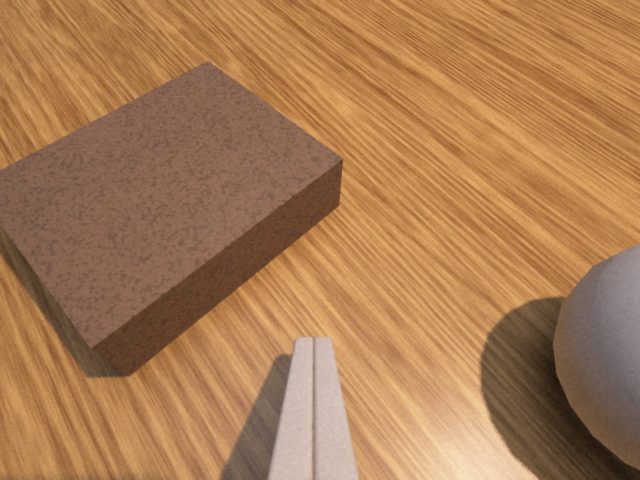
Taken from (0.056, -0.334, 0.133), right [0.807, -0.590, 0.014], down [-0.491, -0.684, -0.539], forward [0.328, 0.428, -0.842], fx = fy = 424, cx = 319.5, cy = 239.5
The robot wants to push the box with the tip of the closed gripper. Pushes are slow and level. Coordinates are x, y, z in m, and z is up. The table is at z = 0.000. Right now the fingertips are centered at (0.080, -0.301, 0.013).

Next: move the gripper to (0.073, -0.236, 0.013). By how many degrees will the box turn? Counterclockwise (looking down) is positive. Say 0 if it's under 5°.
0
